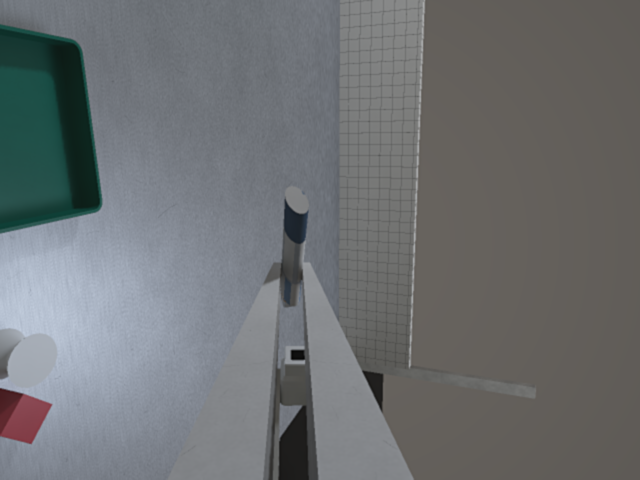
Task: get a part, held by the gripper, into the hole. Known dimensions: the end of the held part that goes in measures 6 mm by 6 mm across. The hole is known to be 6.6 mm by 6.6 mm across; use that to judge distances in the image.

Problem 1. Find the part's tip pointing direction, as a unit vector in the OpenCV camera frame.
[-0.10, 0.73, 0.68]
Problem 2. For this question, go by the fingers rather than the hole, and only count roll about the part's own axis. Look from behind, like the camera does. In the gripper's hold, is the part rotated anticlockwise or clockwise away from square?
It's rotated anticlockwise by 15 degrees.
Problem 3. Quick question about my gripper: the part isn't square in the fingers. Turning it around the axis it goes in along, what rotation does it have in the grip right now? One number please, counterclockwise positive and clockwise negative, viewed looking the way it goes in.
15°
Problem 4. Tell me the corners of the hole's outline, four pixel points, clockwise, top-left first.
[290, 349], [305, 349], [306, 360], [290, 360]
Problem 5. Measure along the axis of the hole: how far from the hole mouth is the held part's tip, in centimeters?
2.65 cm
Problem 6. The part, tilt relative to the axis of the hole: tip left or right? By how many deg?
Left, 2°
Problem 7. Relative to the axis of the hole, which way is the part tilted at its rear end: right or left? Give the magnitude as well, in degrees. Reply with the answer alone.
Right, 2°
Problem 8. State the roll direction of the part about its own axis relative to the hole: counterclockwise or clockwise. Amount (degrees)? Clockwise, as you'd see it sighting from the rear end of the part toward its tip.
Counterclockwise, 15°
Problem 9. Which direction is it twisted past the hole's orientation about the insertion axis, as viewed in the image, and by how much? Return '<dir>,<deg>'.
counterclockwise,15
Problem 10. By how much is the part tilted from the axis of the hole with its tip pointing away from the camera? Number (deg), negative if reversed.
14
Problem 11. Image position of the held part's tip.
[289, 301]
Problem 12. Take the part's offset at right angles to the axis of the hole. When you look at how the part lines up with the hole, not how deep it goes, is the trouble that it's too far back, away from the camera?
Yes
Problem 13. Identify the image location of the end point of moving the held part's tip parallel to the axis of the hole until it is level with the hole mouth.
[288, 351]
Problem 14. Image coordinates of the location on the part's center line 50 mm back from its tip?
[296, 202]
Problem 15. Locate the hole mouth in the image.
[298, 354]
